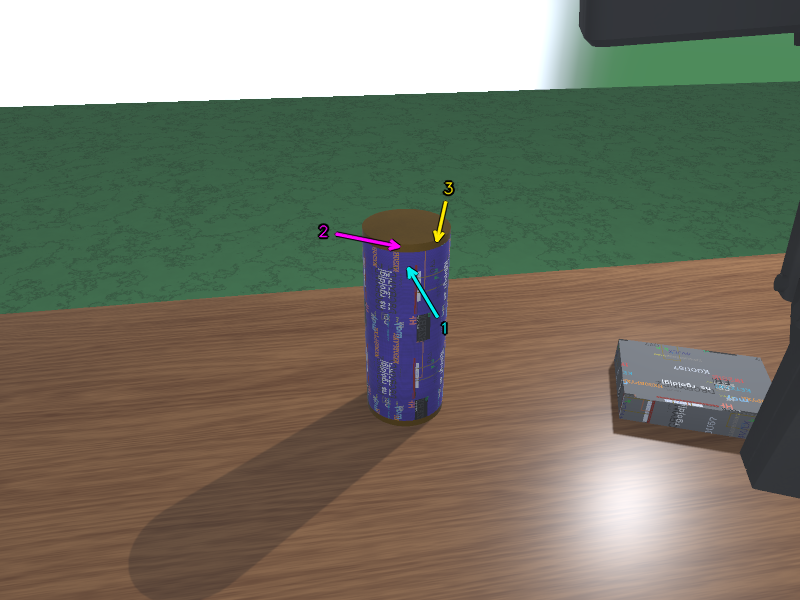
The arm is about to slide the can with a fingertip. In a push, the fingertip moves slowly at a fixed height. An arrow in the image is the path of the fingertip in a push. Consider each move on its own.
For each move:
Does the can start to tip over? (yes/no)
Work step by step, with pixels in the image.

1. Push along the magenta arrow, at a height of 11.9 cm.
Center of mass: (405, 320)
Path: (336, 234) to (398, 246)
The push is 11.9 cm up, and the edge of the base is 2.6 cm past the center of mass.
Tipping takes table friction over about 0.2, and most tables have more.
Answer: yes

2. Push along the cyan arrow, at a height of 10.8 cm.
Center of mass: (405, 320)
Path: (437, 316) to (408, 268)
The push is 10.8 cm up, and the edge of the base is 2.6 cm past the center of mass.
Tipping takes table friction over about 0.2, and most tables have more.
Answer: yes
